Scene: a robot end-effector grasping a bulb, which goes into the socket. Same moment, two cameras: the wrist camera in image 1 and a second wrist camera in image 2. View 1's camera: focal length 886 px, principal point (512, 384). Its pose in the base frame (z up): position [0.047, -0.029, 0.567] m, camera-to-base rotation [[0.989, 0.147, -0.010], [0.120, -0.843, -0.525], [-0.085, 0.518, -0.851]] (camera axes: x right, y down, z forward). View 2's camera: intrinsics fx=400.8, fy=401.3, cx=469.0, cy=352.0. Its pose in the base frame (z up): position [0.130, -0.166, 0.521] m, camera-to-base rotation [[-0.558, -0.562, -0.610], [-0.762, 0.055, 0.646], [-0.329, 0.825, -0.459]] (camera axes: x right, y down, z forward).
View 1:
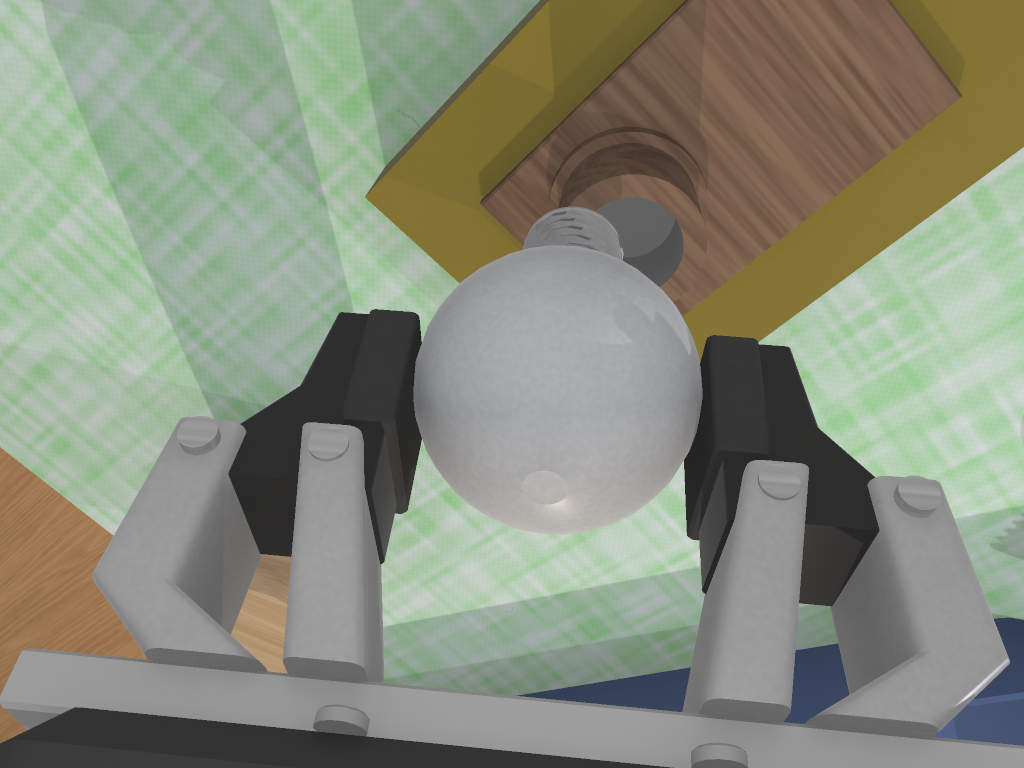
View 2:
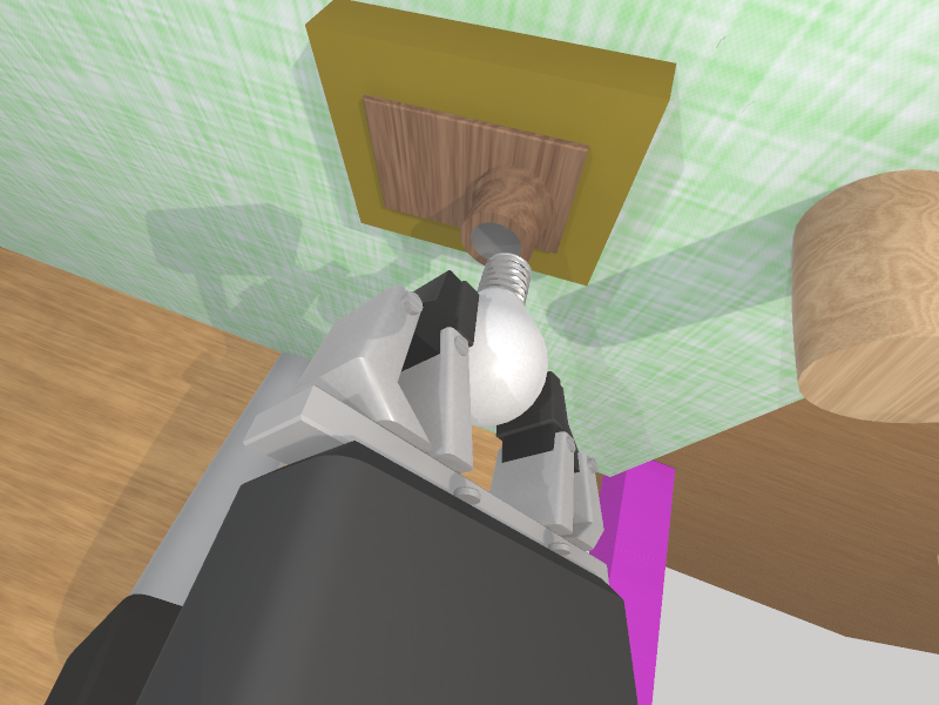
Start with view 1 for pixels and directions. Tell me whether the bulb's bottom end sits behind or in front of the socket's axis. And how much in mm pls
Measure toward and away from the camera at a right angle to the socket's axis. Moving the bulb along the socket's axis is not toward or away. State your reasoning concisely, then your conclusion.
View 1: leading end at (573, 249), socket at (630, 248)
View 2: leading end at (508, 269), socket at (495, 243)
Let g be the gap along the axis, d the offset away from view 1's camera, and s the offset to the right in view 1
s ≈ -9.6 mm
In view 1 it looks -0.6 mm out along the axis: 0.38 g + 0.92 d + 0.07 s = -0.6
In view 2 it looks 6.2 mm out along the axis: 0.73 g - 0.59 d - 0.34 s = 6.2
Solving: g = 3.1 mm, d = -1.2 mm
Answer: 1.2 mm in front
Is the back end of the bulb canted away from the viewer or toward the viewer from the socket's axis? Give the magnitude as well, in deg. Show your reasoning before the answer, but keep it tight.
Leading end at (573, 249)
50 mm back along its center line: (550, 443)
If it were straight, that would be at (562, 411)
The difference has a component of 33.0 px away from the viewer
At about 6.8 px/mm, that's 33.0 / 6.8 = 4.9 mm
Its back end leans asin(4.9 / 50) = 6° that way, so its leading end points toward the viewer
Answer: 6 degrees away
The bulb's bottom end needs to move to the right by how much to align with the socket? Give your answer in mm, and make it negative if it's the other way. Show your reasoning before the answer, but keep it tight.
Leading end at (573, 249), socket at (630, 248)
Gap along the axis ≈ 3.0 mm
Pushed straight in, it lands at (573, 243)
Its miss has a component of 56.6 px to the left
Scale that way ≈ 5.87 px/mm
Offset = 56.6 / 5.87 = 9.6 mm
Answer: 9.6
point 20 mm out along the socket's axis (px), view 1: (634, 299)
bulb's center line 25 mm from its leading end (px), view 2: (493, 325)
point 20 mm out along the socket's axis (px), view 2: (476, 287)
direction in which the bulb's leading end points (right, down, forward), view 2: [0.24, -0.82, 0.51]
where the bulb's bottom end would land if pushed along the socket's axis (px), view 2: (510, 263)
